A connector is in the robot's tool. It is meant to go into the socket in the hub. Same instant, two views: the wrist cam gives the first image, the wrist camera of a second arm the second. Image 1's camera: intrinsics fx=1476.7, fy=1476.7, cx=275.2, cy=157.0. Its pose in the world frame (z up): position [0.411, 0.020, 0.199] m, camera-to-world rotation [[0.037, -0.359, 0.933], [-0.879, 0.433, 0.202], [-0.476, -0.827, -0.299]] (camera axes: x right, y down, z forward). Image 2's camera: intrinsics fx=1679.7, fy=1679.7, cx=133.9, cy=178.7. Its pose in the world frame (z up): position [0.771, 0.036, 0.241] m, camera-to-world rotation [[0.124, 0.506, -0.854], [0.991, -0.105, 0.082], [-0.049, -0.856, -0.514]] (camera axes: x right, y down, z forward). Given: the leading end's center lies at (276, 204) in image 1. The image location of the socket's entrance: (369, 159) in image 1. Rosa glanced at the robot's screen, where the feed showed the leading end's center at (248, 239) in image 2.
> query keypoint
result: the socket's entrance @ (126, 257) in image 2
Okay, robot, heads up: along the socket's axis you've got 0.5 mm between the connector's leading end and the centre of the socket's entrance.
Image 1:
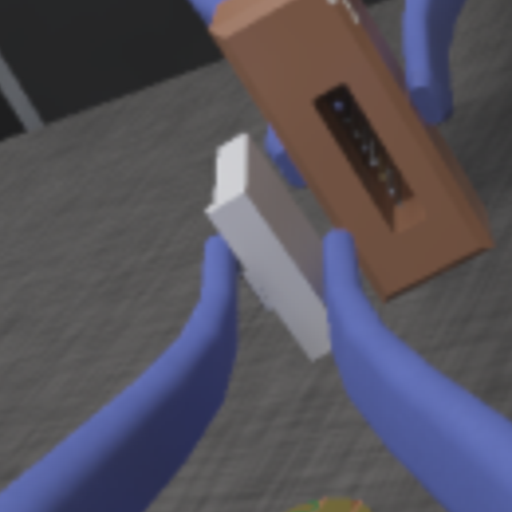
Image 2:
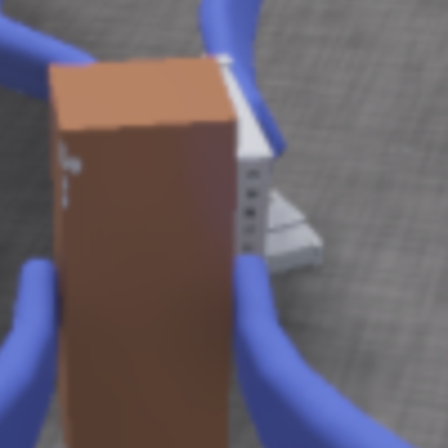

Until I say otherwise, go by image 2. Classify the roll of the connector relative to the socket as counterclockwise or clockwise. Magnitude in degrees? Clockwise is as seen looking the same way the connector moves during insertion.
Counterclockwise, 2°

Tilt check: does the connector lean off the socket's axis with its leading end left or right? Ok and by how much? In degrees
Right, 3°

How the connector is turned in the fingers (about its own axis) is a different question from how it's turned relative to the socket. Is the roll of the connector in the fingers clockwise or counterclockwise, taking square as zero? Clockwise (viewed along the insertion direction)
Counterclockwise

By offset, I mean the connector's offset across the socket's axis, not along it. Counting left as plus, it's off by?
-15 mm

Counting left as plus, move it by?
15 mm
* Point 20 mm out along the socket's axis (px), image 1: (372, 214)
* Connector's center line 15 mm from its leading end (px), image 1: (277, 245)
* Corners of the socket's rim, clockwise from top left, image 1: (309, 100), (344, 80), (428, 217), (393, 235)
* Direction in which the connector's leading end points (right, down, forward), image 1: [-0.01, -0.34, 0.94]
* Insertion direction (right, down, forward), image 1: [0.04, -0.35, 0.94]
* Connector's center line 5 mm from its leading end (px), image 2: (238, 218)
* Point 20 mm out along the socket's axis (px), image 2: (107, 172)
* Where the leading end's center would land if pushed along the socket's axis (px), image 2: (248, 242)
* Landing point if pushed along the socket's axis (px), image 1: (276, 202)
